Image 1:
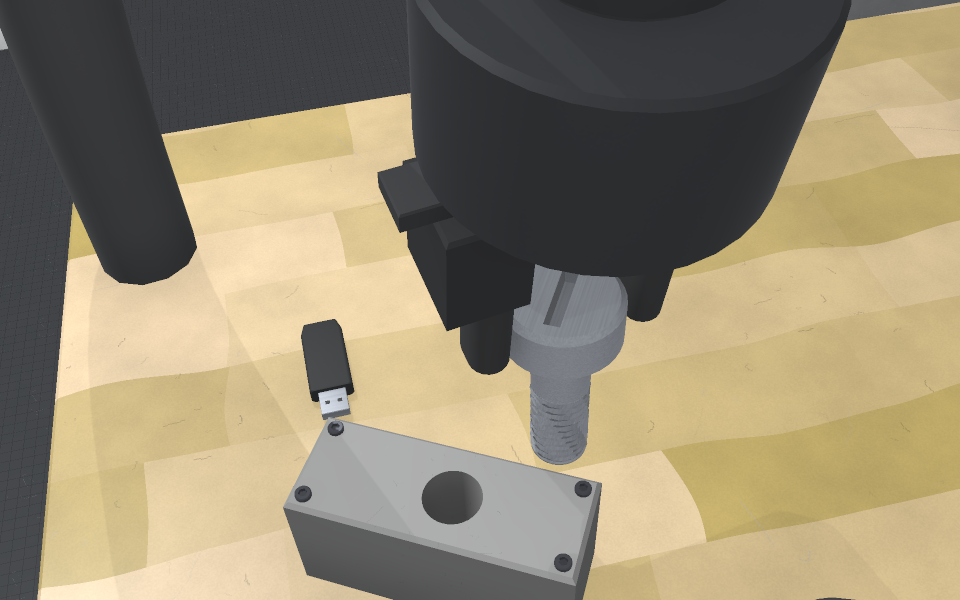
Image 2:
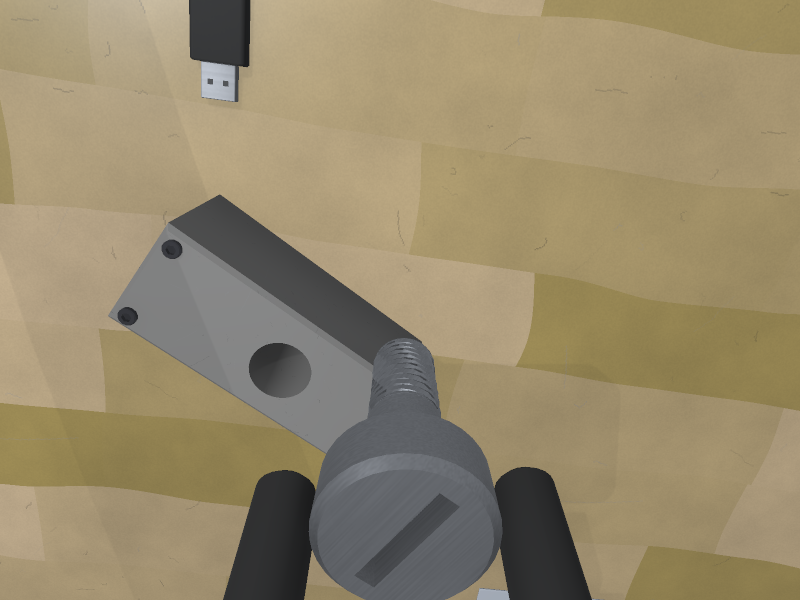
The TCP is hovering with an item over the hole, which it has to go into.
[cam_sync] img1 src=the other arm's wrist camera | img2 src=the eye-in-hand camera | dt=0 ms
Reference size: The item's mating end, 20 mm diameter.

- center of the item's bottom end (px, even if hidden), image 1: [558, 442]
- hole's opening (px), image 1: [452, 497]
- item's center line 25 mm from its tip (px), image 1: [559, 398]
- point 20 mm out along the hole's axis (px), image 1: [448, 464]
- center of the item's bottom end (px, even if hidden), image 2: [403, 364]
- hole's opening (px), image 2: [280, 371]
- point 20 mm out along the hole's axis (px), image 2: [265, 403]
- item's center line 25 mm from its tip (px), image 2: [404, 405]
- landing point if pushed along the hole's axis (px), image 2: [403, 359]
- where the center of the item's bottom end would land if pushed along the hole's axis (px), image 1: [558, 447]

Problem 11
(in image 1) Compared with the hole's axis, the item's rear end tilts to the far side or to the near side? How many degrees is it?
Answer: 1 deg to the far side

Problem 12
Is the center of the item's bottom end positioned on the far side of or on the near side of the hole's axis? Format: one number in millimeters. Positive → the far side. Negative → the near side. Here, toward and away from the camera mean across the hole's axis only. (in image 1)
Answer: 19.0

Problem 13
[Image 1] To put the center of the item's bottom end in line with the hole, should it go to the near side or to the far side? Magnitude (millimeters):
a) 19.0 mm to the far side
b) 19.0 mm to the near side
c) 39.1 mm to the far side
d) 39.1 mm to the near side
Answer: b

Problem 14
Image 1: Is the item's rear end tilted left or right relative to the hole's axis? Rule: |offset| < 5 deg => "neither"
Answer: neither

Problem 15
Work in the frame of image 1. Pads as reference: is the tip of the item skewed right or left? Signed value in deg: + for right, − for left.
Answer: 0

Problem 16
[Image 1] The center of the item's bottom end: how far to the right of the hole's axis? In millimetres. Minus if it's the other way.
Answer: 36.9

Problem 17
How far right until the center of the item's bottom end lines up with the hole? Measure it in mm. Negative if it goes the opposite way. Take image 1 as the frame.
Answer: -36.9
